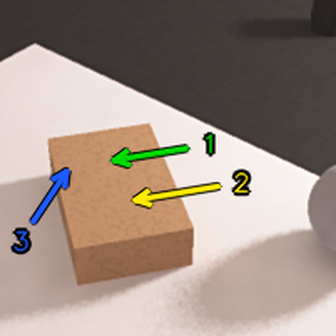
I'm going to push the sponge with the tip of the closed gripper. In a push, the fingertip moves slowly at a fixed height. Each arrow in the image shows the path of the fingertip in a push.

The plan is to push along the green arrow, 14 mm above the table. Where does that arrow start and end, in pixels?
From (186, 148) to (114, 160)

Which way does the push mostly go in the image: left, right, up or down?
left

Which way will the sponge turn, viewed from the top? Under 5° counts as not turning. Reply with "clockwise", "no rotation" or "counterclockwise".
counterclockwise
